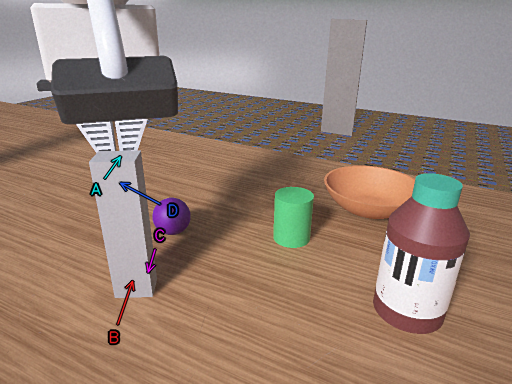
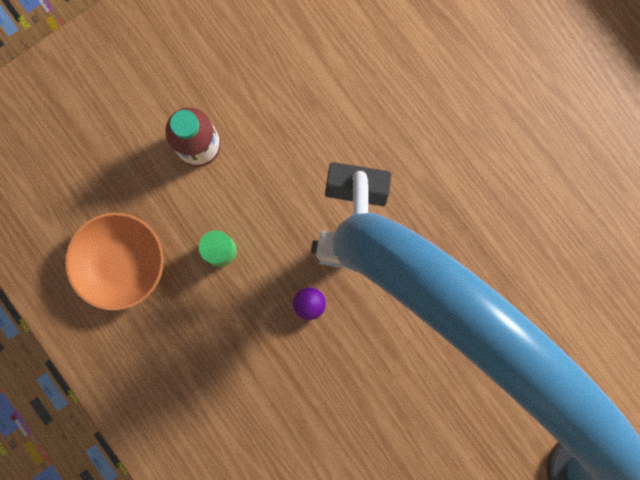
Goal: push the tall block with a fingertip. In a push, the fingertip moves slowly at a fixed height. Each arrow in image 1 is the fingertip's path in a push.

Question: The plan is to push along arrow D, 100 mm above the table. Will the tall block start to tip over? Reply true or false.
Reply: true
